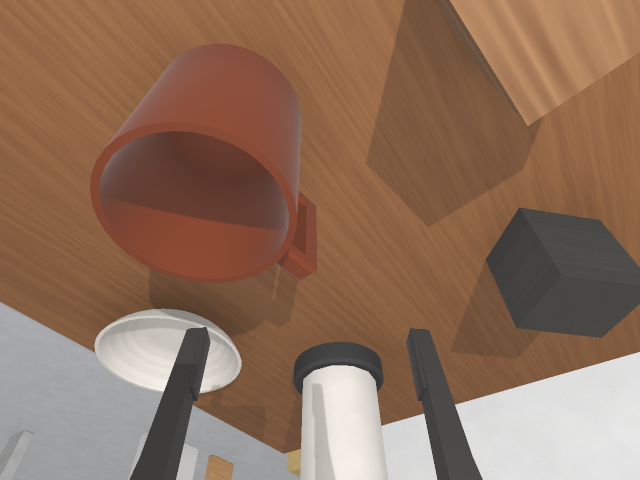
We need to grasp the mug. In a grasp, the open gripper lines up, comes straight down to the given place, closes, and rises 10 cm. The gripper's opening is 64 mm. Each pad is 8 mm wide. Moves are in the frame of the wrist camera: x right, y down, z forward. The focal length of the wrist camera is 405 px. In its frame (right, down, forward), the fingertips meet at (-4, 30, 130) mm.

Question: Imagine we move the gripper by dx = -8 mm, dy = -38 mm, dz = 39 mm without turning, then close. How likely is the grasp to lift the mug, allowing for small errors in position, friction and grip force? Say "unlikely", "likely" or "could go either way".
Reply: unlikely
